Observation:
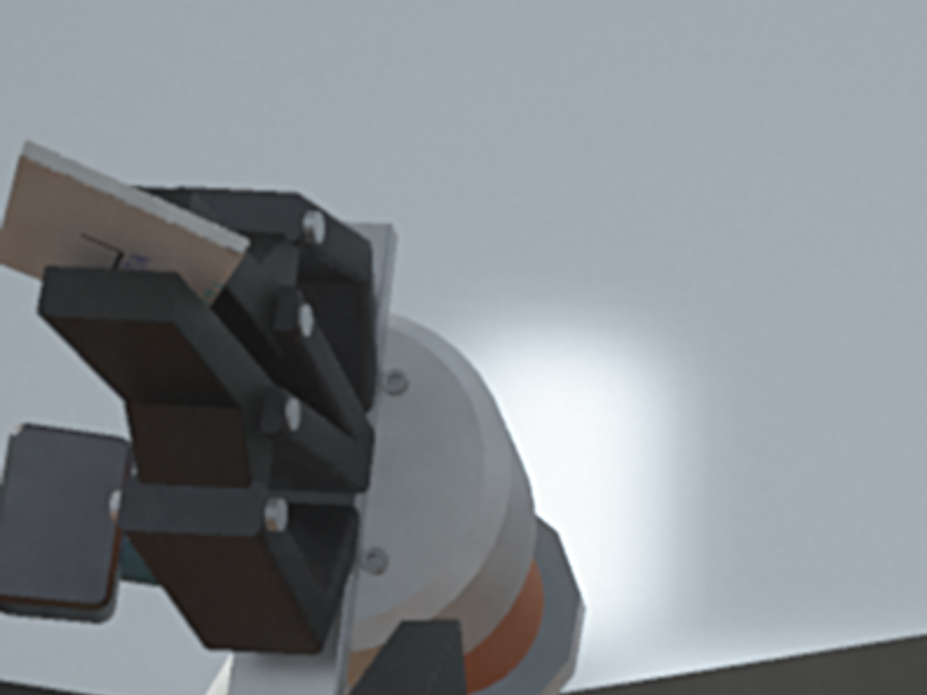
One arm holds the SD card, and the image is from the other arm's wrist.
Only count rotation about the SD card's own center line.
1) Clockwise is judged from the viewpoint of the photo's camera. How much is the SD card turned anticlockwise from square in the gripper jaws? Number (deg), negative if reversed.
-10
